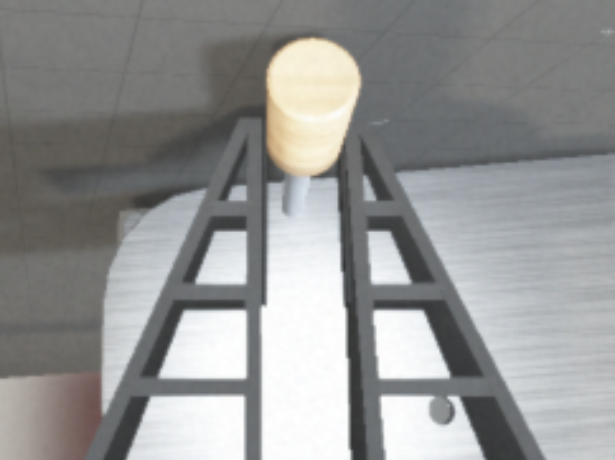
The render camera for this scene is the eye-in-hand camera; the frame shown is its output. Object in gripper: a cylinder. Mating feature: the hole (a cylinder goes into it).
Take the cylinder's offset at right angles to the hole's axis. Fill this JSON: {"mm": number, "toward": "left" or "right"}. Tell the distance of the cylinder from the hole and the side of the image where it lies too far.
{"mm": 24.5, "toward": "left"}

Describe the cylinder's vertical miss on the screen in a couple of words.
Too far up

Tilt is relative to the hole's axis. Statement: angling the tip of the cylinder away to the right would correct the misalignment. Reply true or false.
true
